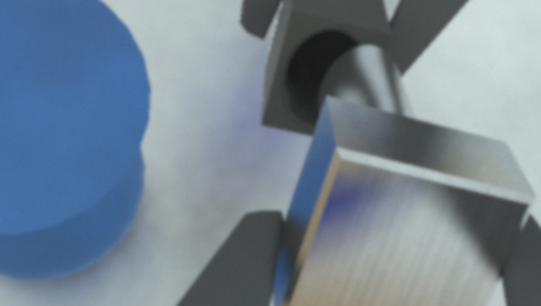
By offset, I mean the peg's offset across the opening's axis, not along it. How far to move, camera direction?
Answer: 1 mm toward the camera.
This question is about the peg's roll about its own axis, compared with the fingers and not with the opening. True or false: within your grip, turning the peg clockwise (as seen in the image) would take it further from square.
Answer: True
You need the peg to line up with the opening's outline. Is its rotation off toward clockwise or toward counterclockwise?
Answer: It's off toward clockwise.
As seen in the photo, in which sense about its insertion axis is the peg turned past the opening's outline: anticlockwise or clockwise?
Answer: clockwise
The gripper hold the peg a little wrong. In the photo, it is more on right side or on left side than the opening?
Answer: Right side
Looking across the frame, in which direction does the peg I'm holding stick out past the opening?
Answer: To the right.
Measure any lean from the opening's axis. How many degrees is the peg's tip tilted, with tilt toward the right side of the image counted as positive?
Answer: -2.9°
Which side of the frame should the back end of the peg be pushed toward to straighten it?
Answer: Left
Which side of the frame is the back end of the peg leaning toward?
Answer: Right
